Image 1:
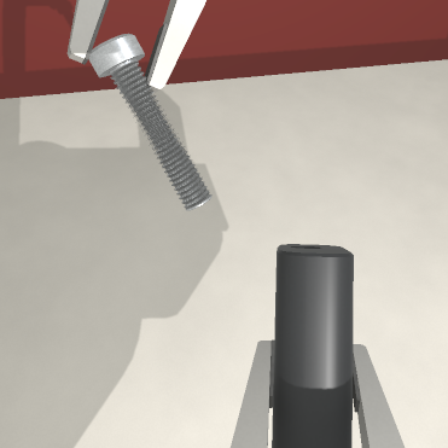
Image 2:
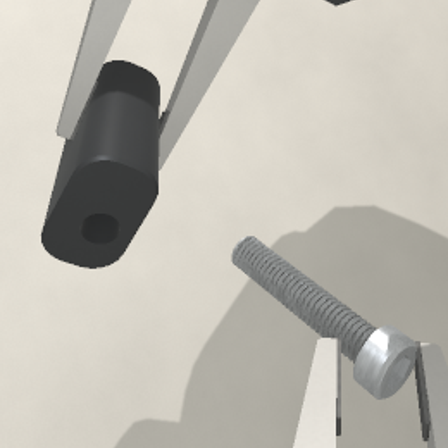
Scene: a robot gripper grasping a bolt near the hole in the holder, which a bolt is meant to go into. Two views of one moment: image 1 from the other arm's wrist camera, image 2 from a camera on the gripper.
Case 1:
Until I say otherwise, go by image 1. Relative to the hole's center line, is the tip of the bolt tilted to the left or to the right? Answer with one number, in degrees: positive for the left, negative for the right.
-28.7
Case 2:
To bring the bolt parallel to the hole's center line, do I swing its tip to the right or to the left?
Left
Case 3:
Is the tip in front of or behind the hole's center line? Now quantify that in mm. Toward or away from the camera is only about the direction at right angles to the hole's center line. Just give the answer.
15 mm in front
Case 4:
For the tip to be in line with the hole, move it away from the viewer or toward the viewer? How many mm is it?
15 mm away
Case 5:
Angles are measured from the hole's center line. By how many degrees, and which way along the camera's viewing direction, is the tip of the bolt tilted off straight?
17.7° away from the camera
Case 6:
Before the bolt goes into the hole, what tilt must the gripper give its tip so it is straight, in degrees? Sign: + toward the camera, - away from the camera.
+17.7°
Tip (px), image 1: (199, 203)
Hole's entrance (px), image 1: (306, 247)
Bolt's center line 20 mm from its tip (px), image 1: (161, 135)
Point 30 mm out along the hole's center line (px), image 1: (307, 145)
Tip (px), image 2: (243, 250)
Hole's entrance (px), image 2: (100, 228)
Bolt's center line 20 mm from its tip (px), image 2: (304, 297)
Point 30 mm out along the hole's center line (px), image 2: (87, 327)
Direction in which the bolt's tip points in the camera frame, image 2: [-0.67, -0.33, 0.66]
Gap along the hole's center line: 12 mm
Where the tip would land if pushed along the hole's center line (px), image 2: (239, 218)
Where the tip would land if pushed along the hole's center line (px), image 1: (197, 248)
